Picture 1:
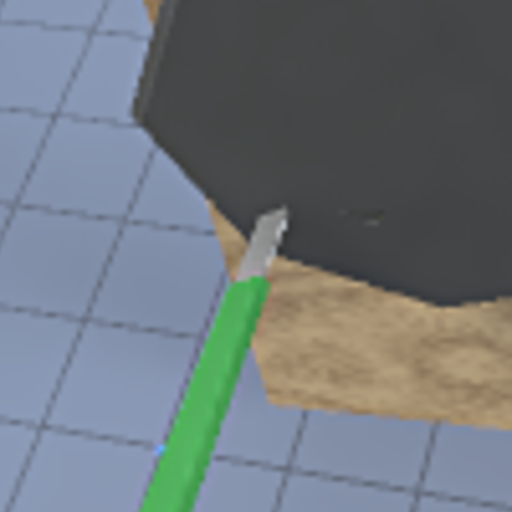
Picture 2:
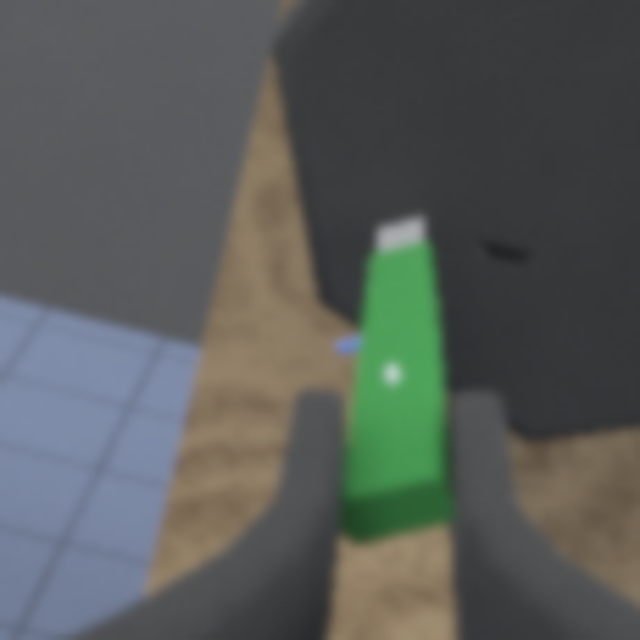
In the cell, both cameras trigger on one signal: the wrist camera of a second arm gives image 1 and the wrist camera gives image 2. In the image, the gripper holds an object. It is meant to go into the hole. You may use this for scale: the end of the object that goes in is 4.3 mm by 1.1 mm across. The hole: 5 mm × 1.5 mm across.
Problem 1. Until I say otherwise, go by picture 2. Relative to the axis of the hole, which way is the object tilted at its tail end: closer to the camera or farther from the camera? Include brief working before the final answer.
If it were straight, the object would be seen about 21° from end-on
It's seen about 14° from end-on
Its tail end leans 21 - 14 = 7° closer to the camera, so its tip points farther from the camera
=> closer
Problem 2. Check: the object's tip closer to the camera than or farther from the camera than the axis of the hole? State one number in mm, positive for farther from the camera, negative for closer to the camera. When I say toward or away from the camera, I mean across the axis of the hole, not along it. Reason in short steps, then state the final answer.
Picture 2: tip at (402,228), hole at (503,254)
Picture 1: tip at (276,214), hole at (363,216)
Let g be the gap along the axis, d the offset away from picture 2's camera, and s the offset to the right in picture 2
s ≈ -9.5 mm
In picture 2 it looks -3.9 mm out along the axis: 0.38 g + 0.92 d + 0.07 s = -3.9
In picture 1 it looks 2.1 mm out along the axis: 0.82 g + 0.48 d - 0.31 s = 2.1
Solving: g = 1.4 mm, d = -4.1 mm
=> -4.1
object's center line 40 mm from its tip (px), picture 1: (174,488)
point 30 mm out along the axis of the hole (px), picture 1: (312,437)
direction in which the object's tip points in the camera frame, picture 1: [0.24, -0.71, 0.66]
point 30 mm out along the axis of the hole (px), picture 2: (524,394)
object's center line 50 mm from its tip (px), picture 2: (398,404)
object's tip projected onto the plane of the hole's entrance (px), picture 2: (402,224)
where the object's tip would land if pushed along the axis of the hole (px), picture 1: (278,206)
